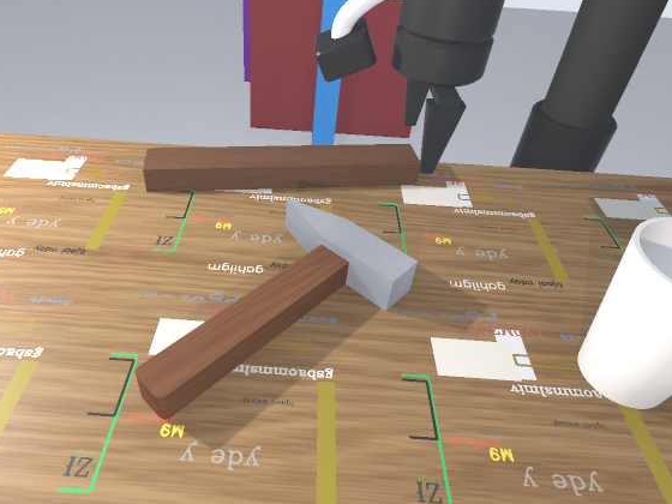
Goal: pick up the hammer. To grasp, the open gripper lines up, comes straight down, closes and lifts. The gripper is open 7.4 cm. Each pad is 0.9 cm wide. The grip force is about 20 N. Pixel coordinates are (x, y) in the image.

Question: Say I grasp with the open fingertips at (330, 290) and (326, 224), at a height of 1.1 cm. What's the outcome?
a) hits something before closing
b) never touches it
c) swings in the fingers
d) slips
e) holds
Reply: a
